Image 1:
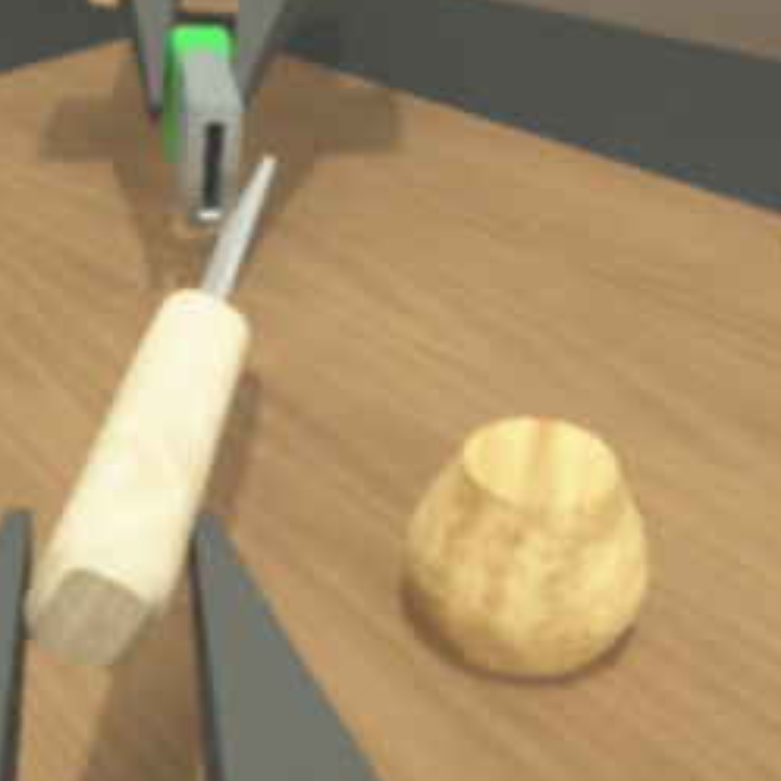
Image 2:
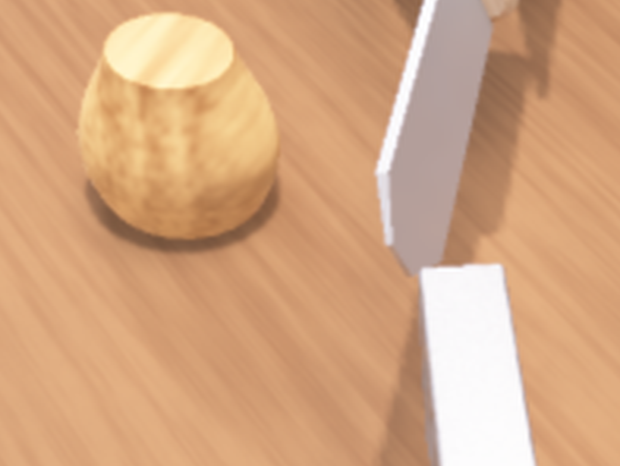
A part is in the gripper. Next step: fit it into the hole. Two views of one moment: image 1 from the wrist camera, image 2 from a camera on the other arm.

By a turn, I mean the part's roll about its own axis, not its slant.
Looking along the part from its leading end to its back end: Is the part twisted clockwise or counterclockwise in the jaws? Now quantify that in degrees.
24.3° counterclockwise
